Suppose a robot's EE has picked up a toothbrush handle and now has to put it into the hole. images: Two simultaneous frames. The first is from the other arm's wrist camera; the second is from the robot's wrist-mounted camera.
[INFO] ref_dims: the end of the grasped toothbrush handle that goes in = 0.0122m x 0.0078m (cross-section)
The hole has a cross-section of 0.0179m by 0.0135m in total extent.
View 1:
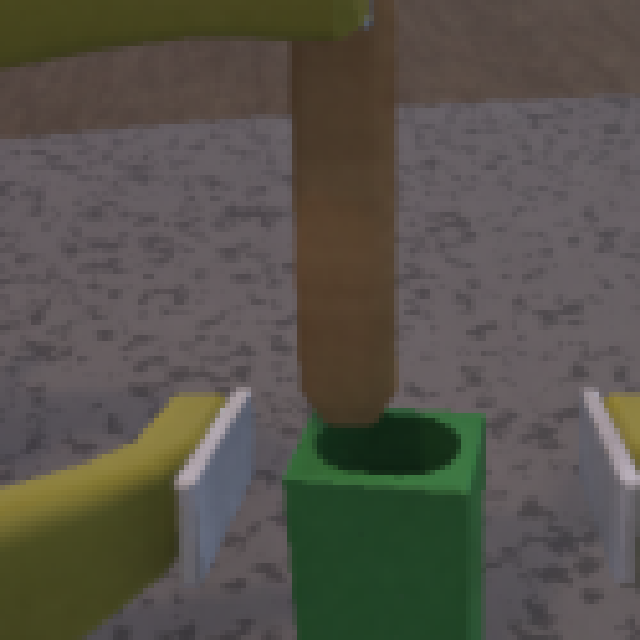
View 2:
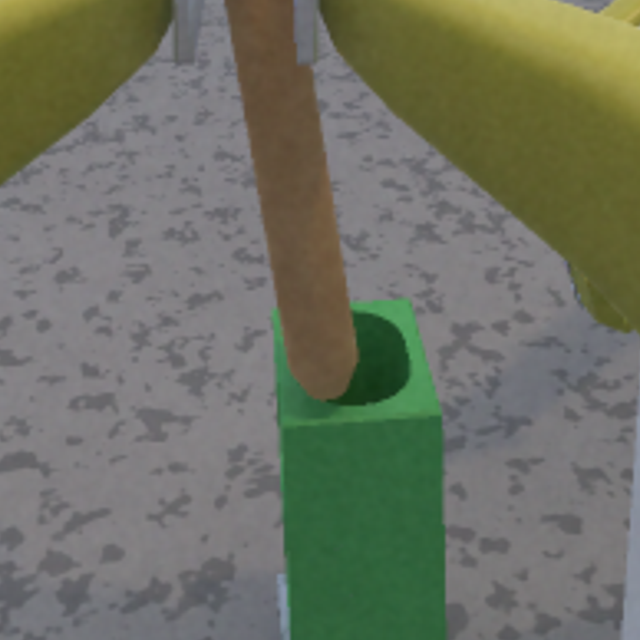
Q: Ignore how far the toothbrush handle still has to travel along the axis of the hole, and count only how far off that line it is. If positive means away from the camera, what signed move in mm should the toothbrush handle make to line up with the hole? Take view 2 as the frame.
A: +6 mm
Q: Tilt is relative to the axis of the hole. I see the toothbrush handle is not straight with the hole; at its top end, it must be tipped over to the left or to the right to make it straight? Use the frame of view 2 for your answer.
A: It must be tipped to the right.
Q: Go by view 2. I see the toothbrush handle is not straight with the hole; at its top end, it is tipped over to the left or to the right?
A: It is tipped to the left.
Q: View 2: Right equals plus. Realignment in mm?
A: 3 mm
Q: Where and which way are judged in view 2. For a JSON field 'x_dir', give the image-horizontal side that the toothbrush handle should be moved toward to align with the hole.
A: right
